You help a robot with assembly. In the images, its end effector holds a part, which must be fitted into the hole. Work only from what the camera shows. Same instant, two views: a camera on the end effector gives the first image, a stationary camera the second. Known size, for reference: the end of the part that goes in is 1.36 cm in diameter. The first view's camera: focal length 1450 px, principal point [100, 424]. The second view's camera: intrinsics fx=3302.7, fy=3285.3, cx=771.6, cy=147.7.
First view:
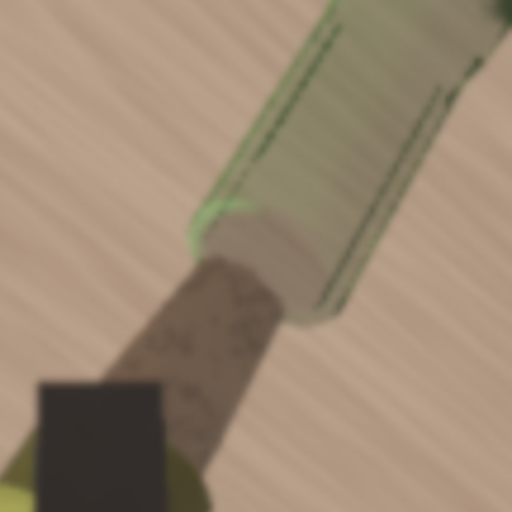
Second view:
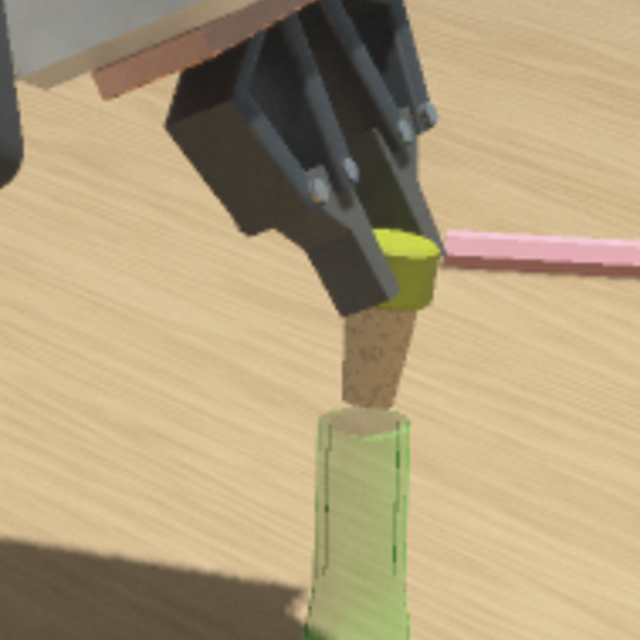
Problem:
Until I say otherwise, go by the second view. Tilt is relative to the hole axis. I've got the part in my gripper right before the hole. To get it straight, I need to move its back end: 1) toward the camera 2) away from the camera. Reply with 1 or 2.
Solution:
1

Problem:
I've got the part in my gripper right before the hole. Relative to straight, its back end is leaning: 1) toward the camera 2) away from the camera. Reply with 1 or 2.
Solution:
2

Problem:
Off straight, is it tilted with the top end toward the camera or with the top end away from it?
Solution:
Top away

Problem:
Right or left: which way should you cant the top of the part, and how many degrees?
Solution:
Left, 7 degrees

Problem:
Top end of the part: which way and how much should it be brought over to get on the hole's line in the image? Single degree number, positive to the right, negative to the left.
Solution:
-7°

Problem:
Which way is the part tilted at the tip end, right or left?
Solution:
Left

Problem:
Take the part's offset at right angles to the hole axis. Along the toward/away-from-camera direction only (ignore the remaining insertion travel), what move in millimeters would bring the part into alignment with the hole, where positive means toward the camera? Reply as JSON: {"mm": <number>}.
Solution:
{"mm": -1}
